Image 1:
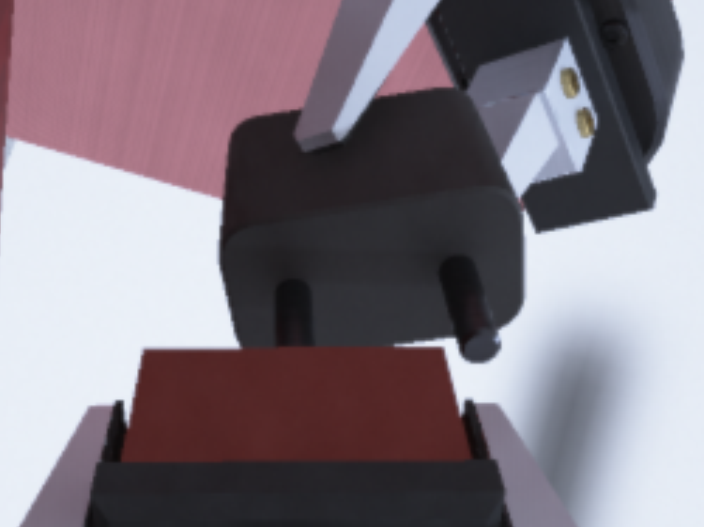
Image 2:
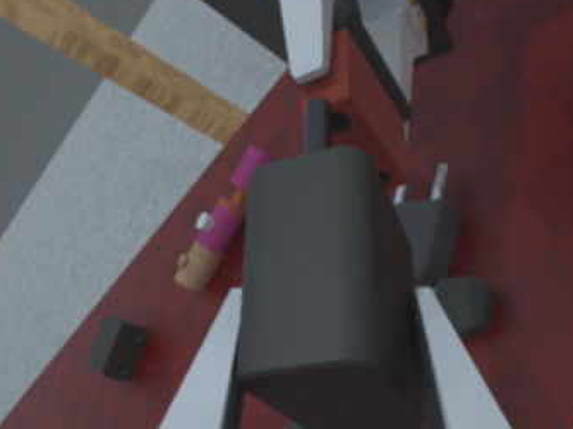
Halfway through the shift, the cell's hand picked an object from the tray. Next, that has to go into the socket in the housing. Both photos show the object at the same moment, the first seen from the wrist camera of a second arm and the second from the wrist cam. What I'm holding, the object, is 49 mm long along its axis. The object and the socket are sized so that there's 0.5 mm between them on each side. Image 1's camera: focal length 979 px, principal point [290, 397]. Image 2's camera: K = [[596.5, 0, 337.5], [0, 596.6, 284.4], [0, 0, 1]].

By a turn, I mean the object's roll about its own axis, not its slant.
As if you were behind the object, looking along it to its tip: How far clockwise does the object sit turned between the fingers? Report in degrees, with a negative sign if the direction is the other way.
-20
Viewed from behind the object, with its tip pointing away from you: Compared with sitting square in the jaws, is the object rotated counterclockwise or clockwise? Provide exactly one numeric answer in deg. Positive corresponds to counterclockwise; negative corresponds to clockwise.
+20
